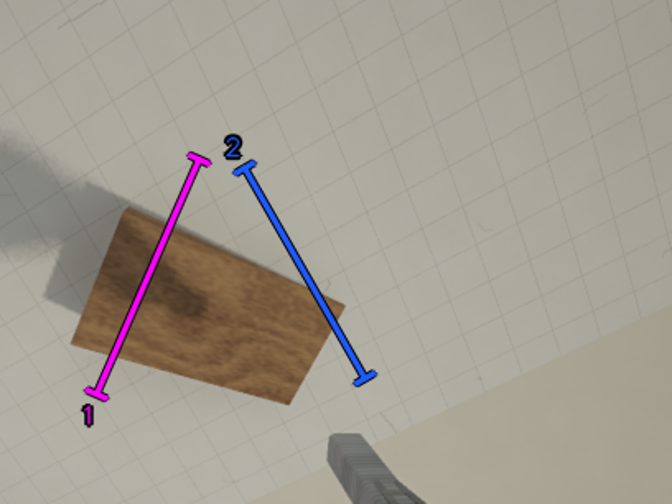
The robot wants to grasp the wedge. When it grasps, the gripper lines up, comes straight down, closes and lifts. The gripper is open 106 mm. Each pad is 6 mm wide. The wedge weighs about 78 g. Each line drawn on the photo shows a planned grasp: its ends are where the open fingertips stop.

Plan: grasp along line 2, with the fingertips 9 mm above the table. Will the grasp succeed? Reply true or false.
false
